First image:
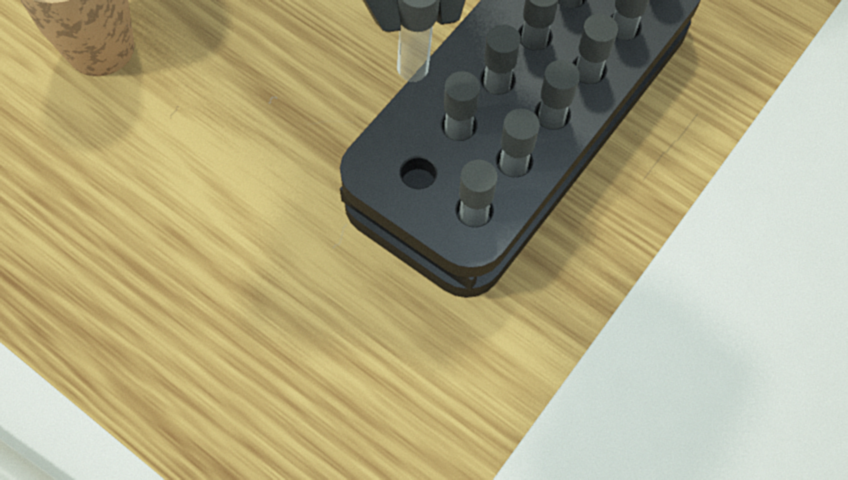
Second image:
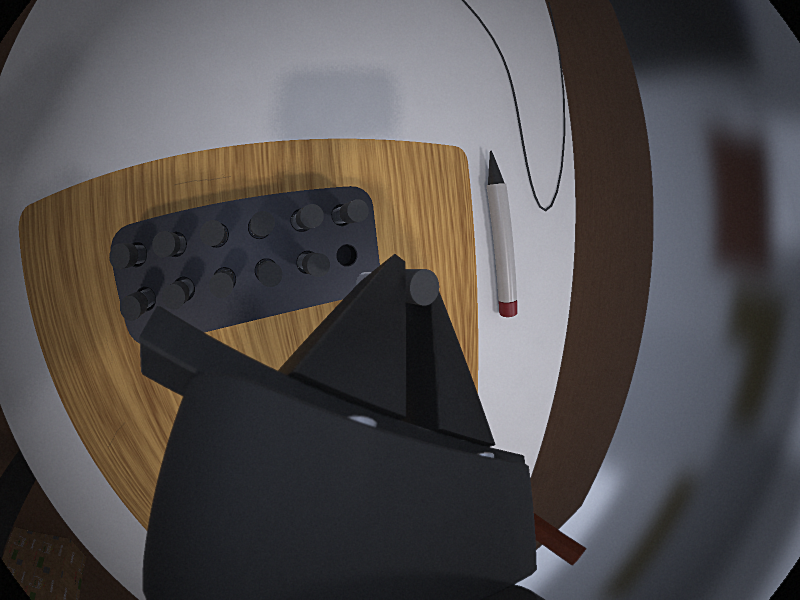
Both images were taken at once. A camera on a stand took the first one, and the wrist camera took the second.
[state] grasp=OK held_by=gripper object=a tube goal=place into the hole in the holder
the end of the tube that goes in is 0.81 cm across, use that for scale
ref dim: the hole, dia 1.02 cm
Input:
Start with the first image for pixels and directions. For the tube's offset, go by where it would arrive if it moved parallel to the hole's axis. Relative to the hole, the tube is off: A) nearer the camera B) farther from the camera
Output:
B
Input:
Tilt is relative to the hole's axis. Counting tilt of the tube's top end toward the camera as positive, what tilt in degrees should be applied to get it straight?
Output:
-5°
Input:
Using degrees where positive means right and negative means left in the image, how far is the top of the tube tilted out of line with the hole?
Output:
2°
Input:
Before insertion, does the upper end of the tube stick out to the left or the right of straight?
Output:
right
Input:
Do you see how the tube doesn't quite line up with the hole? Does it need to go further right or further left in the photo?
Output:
It needs to go further right.
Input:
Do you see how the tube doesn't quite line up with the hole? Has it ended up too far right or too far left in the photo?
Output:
It's ended up too far left.
